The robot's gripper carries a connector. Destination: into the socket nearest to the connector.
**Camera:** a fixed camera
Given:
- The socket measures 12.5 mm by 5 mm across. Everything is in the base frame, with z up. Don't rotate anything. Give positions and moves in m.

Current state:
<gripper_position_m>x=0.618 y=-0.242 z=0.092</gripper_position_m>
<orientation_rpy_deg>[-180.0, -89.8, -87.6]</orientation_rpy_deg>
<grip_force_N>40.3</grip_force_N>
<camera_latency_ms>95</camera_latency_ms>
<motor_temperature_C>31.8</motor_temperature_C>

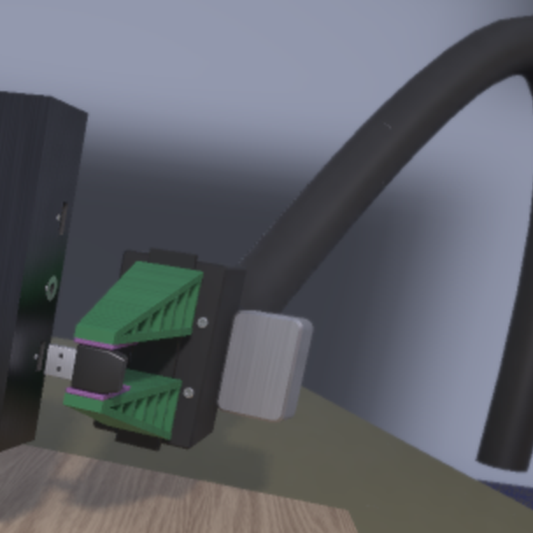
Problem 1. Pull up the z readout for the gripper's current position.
0.092
